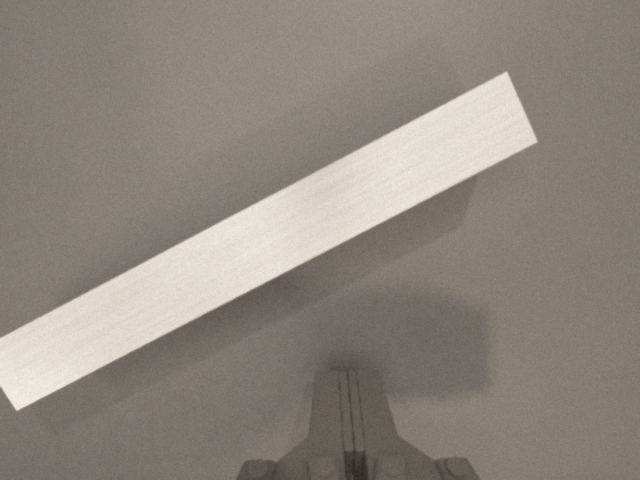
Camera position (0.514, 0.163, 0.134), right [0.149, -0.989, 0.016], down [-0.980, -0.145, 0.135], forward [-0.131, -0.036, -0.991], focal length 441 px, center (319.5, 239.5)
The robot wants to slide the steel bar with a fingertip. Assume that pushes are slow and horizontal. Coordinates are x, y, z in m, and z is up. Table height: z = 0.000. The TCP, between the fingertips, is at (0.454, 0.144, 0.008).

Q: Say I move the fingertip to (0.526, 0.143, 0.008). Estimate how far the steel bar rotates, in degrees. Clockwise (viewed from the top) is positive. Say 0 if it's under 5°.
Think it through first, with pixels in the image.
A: The push goes from (346, 386) to (388, 146).
In the image, it goes mostly up.
The center of mass is at (258, 239). Projected to the push's height, it's at (262, 236).
The push's line passes right of the center of mass.
Pushing up, right of the center of mass, turns it counterclockwise.
Answer: -17
